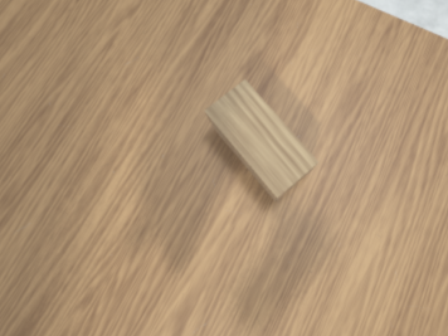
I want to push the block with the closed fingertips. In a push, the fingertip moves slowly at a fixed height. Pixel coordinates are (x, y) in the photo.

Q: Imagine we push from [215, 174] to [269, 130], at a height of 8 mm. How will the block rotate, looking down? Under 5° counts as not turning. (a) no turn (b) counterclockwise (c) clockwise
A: c
